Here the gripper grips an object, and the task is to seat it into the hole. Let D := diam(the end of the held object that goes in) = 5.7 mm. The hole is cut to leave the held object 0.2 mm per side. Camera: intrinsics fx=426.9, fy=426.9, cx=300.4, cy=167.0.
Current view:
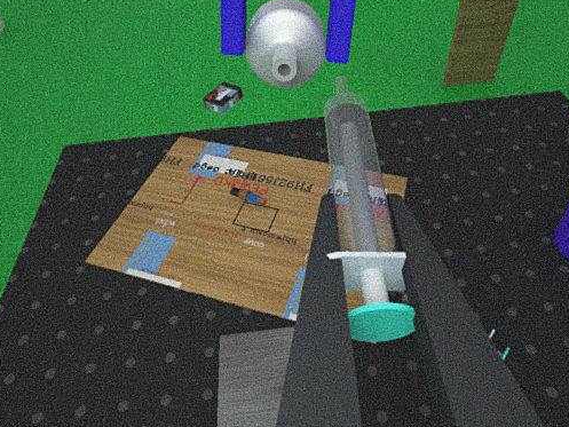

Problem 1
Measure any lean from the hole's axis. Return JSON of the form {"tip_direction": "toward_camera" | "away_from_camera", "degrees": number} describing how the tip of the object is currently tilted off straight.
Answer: {"tip_direction": "toward_camera", "degrees": 10.4}
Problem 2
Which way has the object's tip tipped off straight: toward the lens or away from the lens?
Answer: Toward the lens, by 10.4°.
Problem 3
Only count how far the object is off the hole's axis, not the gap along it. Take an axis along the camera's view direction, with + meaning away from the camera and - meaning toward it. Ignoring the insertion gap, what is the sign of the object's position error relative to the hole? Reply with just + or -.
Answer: -
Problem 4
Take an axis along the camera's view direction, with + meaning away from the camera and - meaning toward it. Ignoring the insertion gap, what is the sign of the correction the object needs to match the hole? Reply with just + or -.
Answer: +
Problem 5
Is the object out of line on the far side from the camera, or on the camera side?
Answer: On the camera side, 1.1 mm.
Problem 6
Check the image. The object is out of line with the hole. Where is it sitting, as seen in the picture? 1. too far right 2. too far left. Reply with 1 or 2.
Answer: 1
